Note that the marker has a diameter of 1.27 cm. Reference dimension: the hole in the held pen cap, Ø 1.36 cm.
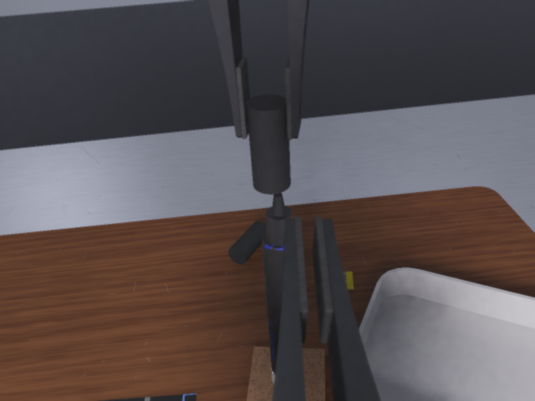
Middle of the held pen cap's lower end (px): (271, 184)
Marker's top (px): (277, 194)
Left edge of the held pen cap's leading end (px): (253, 185)
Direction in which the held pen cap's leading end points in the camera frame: [0.05, 0.83, 0.56]
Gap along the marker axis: 5.6 mm
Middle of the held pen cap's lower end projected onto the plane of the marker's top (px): (272, 195)
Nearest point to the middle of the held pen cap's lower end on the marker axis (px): (277, 183)
